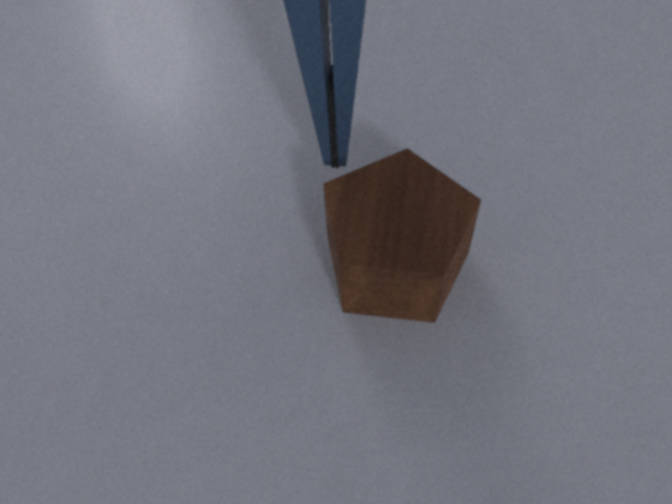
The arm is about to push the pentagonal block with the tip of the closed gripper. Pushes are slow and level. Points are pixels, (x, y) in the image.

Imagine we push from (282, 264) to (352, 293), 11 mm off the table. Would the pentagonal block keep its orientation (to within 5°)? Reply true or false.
false
